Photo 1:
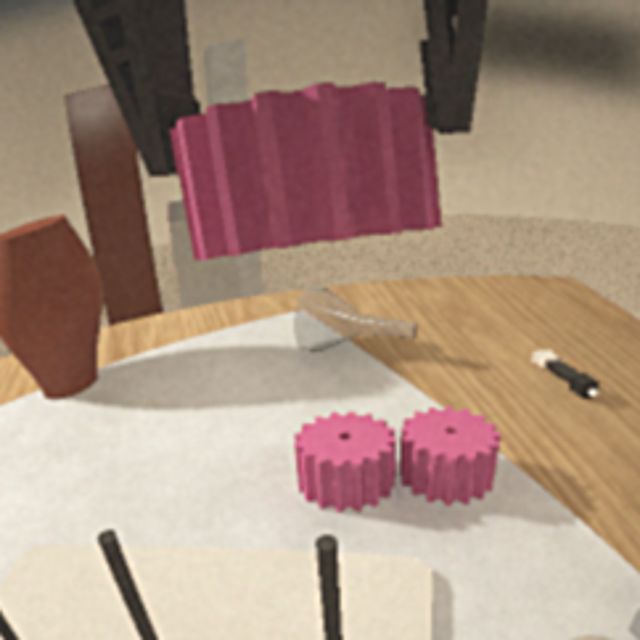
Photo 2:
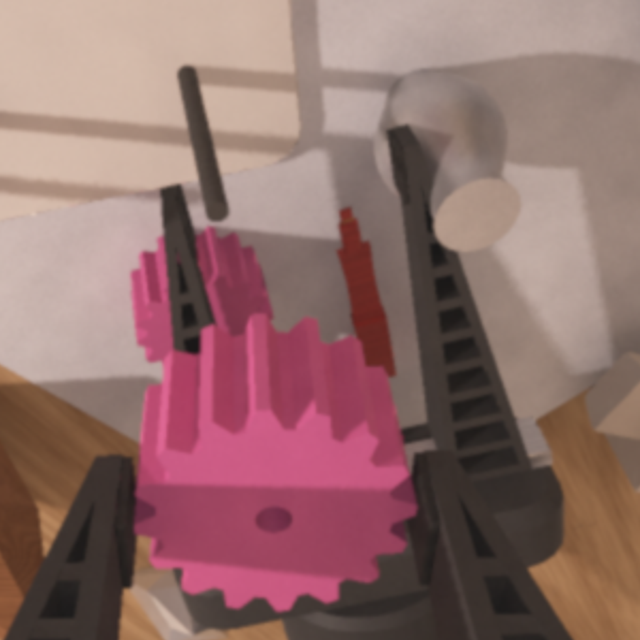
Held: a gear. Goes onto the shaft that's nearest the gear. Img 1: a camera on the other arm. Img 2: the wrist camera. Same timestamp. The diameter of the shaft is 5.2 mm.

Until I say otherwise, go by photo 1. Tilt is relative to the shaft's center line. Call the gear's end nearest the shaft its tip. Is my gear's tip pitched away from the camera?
No.
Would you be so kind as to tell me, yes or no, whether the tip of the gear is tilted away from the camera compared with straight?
No
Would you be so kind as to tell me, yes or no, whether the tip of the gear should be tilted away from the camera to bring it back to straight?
Yes
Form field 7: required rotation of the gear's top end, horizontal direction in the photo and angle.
Right, 5°
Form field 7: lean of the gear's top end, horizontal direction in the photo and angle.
Left, 5°
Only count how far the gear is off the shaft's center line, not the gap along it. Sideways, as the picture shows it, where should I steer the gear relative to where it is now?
Further left
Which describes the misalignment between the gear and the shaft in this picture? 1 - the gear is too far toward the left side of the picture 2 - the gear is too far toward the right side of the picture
2
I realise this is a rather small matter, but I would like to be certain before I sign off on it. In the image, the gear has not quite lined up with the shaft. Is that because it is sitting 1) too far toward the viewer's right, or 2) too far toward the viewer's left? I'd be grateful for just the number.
1
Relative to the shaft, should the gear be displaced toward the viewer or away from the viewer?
Toward the viewer
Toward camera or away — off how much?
5.9 mm away from the camera.
